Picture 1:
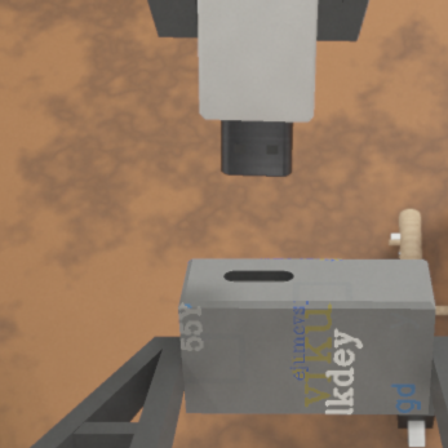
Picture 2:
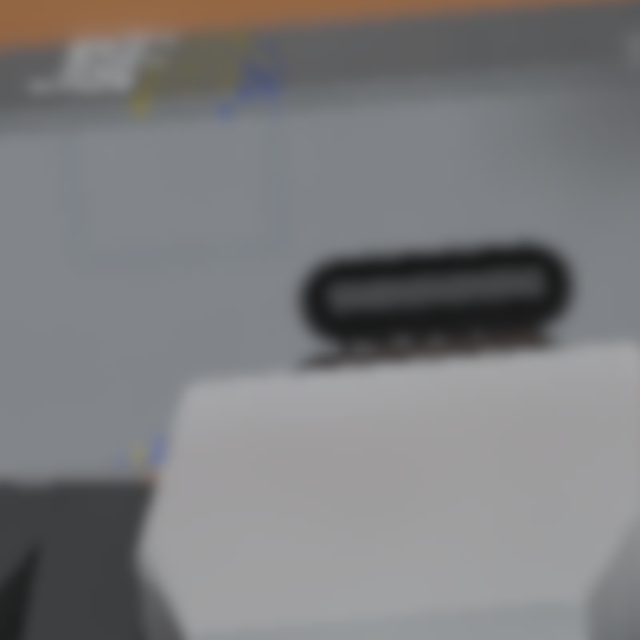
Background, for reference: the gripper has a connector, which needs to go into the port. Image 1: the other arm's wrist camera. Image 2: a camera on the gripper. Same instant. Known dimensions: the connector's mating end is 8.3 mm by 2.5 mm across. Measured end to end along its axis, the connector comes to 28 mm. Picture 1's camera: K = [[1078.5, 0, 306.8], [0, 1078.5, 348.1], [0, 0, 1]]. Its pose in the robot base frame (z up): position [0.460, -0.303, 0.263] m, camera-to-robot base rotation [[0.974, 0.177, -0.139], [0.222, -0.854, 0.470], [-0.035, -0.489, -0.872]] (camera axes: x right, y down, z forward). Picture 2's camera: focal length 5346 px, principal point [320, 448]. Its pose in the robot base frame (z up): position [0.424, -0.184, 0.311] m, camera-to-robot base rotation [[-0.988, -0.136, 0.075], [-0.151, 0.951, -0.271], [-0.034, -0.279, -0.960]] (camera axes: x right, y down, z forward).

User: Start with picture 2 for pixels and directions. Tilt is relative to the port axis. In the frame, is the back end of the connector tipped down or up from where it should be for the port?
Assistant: down

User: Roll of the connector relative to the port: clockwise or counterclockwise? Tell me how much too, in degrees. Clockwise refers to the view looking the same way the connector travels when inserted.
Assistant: counterclockwise, 1°

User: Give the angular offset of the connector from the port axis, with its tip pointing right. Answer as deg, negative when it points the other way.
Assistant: 2

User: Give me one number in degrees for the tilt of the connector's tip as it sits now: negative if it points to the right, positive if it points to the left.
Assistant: -2°

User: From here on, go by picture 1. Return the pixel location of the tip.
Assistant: [256, 173]

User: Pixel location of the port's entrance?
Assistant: [258, 276]

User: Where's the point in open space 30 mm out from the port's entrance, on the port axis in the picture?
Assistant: [251, 32]

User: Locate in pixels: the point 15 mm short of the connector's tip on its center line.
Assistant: [257, 43]

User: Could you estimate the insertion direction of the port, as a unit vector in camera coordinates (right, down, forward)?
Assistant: [0.00, 0.85, 0.53]

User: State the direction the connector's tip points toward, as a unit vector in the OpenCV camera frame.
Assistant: [-0.03, 0.88, 0.48]

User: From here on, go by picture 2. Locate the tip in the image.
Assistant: [431, 381]

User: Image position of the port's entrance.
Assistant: [436, 294]

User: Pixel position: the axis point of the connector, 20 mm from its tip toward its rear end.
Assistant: [404, 591]

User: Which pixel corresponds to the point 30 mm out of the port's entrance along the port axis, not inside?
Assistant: [431, 509]

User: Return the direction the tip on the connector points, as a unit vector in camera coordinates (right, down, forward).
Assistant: [0.05, -0.27, 0.96]

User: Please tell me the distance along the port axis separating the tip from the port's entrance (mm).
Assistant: 14 mm

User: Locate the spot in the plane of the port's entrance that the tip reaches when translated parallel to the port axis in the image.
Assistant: [433, 294]

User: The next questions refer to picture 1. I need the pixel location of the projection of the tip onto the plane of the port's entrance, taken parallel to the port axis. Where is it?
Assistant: [259, 276]

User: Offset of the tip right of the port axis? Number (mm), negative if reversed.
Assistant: 0
